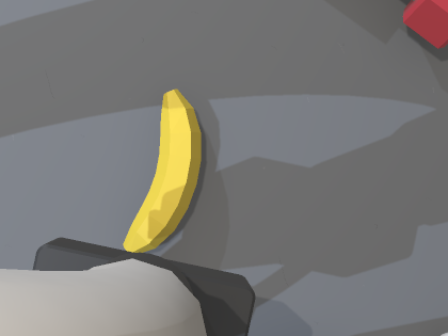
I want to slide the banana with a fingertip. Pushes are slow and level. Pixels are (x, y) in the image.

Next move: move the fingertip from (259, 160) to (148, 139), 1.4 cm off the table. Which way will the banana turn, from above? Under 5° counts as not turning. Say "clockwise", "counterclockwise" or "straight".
counterclockwise
